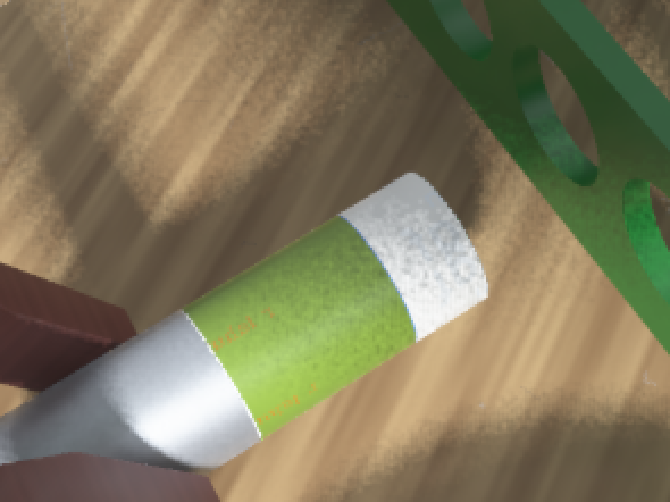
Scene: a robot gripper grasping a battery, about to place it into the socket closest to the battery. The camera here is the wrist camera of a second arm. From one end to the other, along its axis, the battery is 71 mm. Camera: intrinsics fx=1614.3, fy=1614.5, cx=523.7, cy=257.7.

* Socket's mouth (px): x=554, y=115
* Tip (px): x=448, y=234
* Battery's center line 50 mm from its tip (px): x=140, y=424
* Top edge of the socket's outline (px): x=518, y=45
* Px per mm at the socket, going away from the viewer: 2.5
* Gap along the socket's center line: 21 mm
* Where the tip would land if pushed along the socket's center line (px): x=569, y=171
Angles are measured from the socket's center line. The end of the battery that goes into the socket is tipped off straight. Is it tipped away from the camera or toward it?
toward
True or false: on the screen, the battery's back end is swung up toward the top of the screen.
False
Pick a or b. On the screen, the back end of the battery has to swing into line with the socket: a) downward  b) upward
b
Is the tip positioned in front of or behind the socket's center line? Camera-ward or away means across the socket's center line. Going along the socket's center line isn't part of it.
Behind
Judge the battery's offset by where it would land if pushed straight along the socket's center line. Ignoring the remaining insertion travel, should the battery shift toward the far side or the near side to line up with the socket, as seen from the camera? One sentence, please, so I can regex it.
It should shift toward the near side.
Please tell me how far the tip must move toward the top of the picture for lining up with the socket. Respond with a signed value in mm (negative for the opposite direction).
8
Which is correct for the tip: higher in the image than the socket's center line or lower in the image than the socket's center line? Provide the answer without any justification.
Lower
